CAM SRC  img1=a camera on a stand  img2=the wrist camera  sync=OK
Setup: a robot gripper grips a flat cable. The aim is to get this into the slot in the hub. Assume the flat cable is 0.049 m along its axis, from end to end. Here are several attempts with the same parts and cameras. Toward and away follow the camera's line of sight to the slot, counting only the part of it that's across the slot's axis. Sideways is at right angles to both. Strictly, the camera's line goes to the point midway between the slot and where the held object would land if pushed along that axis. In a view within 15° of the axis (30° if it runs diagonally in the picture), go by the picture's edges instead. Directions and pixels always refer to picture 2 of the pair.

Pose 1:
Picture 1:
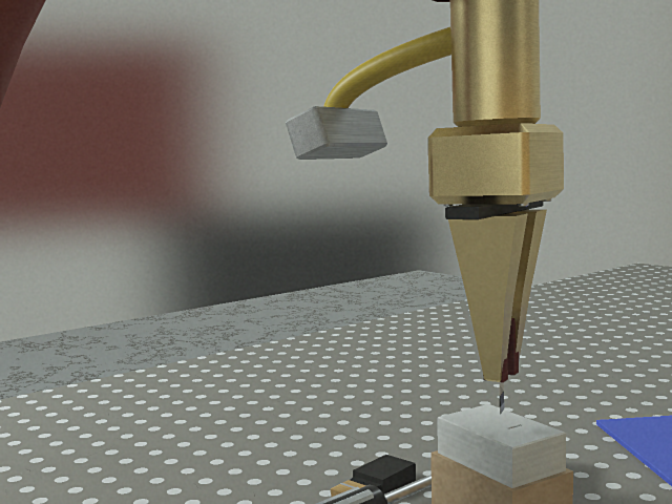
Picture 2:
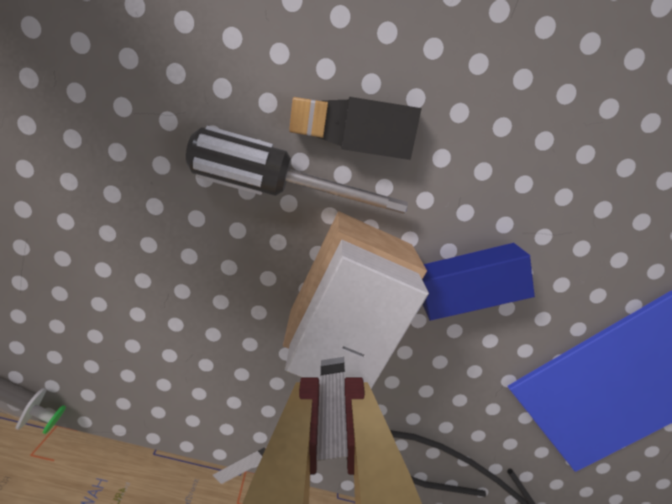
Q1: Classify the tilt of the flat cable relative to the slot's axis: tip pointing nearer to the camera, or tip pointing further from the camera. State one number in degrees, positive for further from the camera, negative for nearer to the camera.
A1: 1
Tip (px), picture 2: (332, 359)
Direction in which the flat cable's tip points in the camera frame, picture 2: [0.01, -0.31, 0.95]

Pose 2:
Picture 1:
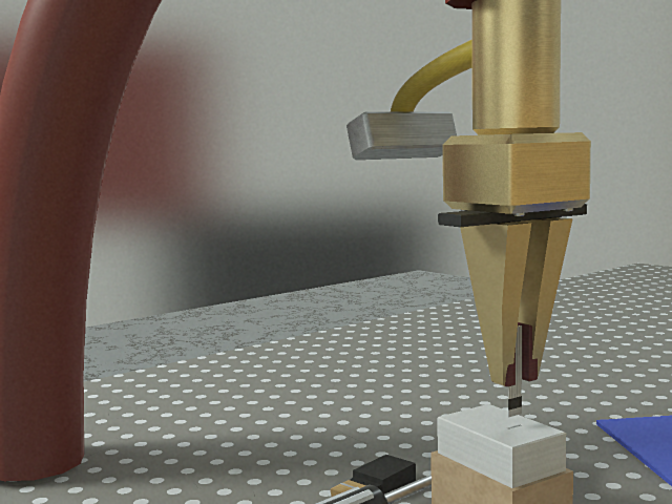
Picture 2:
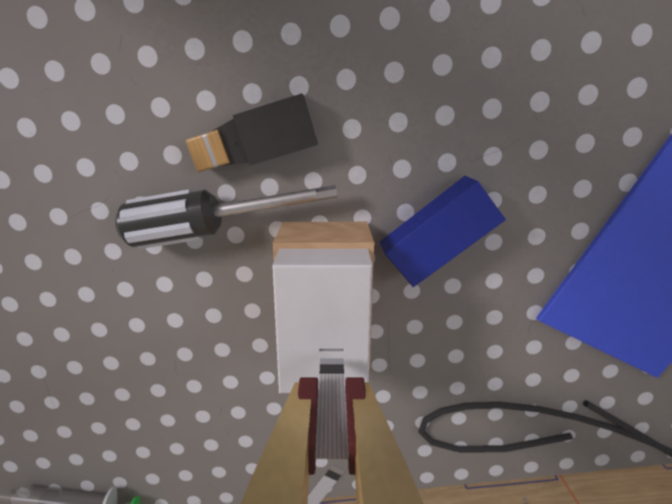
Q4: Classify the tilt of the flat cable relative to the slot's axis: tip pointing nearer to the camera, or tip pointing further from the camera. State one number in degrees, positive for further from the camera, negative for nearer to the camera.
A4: 0
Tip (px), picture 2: (331, 359)
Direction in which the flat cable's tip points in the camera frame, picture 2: [0.01, -0.31, 0.95]

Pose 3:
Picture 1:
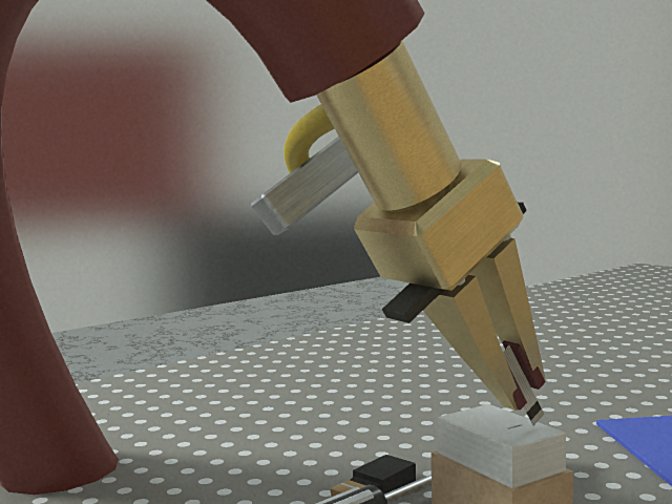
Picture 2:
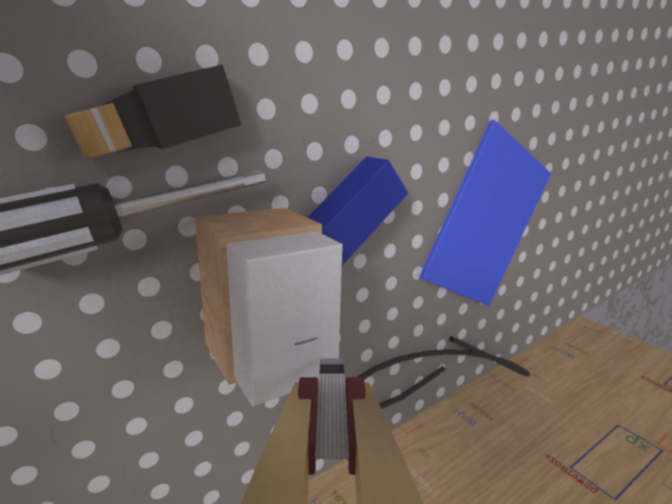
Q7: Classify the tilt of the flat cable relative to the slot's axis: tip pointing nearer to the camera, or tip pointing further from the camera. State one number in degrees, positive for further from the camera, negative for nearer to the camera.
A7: 21
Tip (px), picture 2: (331, 359)
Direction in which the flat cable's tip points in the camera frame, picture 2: [0.01, -0.31, 0.95]
